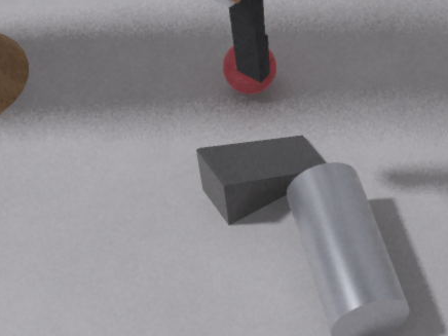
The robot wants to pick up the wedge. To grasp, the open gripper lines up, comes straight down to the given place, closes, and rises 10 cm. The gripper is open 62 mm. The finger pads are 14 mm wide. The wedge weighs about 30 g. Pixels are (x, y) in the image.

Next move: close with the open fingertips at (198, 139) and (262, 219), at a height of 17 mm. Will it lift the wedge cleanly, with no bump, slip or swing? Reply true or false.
true
